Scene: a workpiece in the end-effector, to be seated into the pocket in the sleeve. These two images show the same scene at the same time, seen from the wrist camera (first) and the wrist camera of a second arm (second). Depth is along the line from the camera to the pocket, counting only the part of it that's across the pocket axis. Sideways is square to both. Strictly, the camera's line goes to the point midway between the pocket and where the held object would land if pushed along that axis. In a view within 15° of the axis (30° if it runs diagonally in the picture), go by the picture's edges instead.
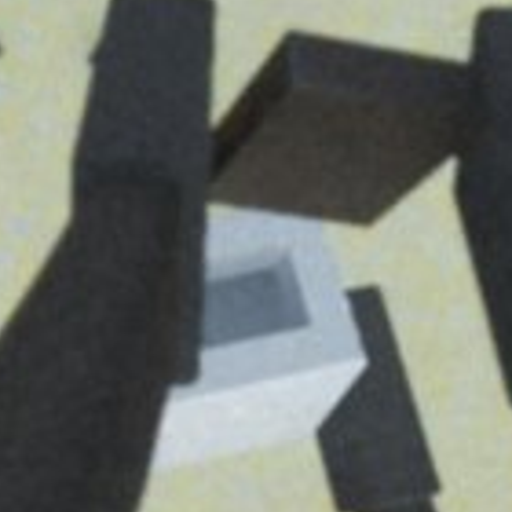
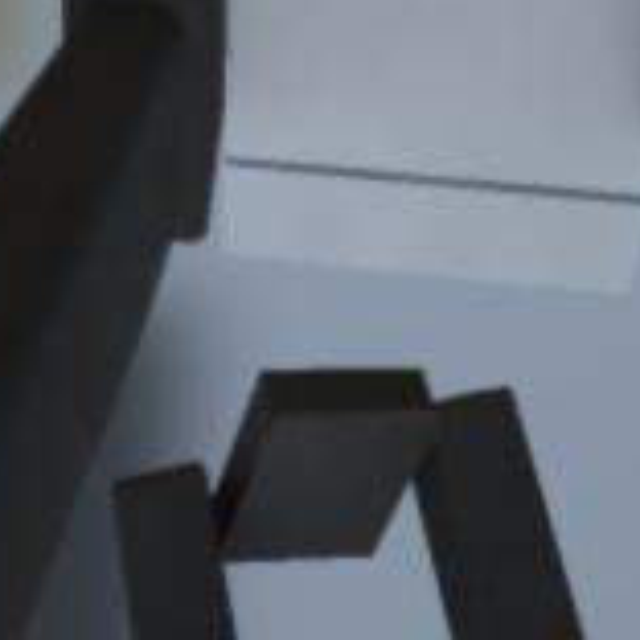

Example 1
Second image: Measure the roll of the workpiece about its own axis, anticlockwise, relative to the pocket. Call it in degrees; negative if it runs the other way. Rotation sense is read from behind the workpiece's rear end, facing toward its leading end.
-15.2
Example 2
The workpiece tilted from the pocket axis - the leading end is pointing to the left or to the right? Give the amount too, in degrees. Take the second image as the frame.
11.8 deg right
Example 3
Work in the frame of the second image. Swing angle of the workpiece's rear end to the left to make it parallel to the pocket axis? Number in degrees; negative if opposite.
-11.8
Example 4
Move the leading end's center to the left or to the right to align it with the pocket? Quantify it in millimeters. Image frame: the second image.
3.7 mm right
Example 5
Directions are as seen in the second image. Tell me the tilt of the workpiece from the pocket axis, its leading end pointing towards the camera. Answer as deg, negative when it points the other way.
-3.8
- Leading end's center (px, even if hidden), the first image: (281, 190)
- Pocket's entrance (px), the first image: (210, 302)
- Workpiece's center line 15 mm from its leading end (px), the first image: (345, 122)
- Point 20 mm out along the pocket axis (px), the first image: (231, 239)
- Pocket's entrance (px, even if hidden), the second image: (417, 174)
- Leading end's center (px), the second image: (351, 390)
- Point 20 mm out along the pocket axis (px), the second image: (399, 327)
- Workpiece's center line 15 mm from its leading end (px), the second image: (311, 483)
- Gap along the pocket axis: 30.3 mm
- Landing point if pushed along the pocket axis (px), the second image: (373, 168)
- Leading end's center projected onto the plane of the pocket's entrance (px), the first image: (240, 293)
